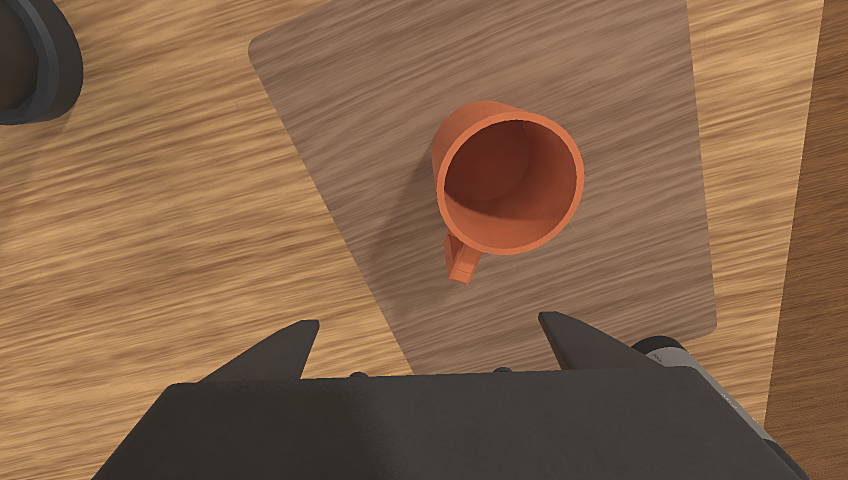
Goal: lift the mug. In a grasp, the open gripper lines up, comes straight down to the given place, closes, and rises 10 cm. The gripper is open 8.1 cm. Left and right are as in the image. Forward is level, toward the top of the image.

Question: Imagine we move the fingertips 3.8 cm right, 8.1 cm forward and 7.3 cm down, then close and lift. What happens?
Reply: The fingers miss it, and close on air.

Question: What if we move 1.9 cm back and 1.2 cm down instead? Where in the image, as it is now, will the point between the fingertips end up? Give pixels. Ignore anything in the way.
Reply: (427, 341)

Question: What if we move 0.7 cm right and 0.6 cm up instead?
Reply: (449, 329)

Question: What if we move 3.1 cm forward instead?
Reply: (429, 242)

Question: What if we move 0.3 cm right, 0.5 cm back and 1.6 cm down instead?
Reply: (434, 305)

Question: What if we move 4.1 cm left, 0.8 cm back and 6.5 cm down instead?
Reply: (349, 260)

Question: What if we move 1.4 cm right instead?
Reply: (467, 319)

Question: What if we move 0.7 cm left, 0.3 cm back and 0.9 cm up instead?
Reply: (407, 342)

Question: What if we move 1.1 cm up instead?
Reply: (429, 339)
